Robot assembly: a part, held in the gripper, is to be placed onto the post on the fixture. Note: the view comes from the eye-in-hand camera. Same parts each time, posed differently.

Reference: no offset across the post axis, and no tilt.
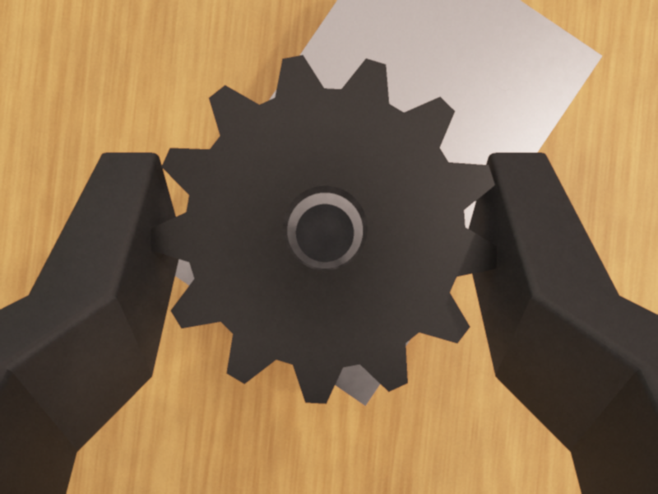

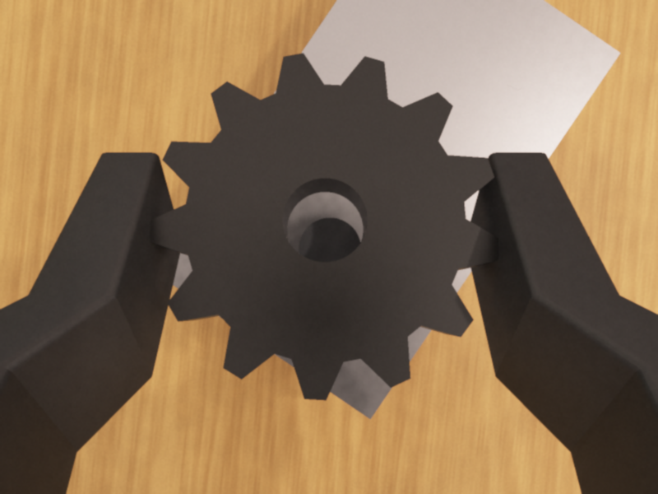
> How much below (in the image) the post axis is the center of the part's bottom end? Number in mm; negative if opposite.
-3.3
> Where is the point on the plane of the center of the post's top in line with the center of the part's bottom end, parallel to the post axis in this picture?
(325,229)
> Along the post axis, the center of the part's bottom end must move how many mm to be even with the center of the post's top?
Unclear when looking along the axis: about 0 to 8 mm. A side view would settle it.
